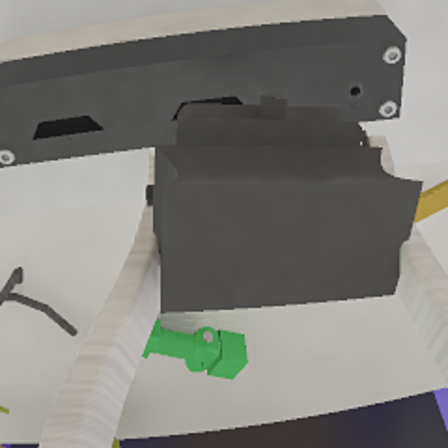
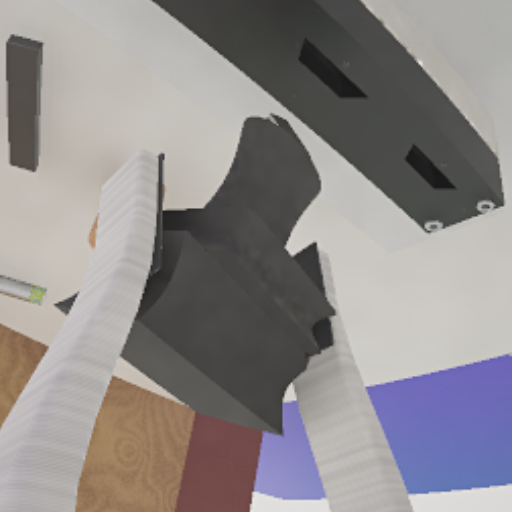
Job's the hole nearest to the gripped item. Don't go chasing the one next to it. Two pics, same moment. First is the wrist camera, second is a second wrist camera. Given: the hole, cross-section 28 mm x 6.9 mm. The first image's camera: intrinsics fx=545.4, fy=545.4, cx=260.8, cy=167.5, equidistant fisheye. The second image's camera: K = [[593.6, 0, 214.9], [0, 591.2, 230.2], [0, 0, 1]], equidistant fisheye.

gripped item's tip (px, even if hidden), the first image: (224,128)
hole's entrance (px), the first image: (209,107)
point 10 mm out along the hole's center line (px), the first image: (210,123)
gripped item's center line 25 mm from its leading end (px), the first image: (243,160)
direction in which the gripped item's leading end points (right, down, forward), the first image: [-0.25, -0.39, 0.88]
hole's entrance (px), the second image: (329,73)
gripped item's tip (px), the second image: (293,137)
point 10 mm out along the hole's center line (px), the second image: (327,97)
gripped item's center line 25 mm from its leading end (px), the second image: (256,211)
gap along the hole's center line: 25 mm
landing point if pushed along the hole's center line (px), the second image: (301,75)
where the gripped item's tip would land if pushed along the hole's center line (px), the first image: (219,89)
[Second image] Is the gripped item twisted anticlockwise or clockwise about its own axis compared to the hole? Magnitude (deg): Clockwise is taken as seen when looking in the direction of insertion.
12° clockwise
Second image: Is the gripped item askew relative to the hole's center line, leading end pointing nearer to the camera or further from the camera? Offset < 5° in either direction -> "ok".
ok
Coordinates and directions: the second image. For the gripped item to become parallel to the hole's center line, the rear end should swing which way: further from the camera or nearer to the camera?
nearer
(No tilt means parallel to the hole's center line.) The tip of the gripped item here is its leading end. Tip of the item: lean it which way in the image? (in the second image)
Left
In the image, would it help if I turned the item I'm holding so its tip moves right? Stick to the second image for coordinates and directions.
No
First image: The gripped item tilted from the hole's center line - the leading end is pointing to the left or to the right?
left
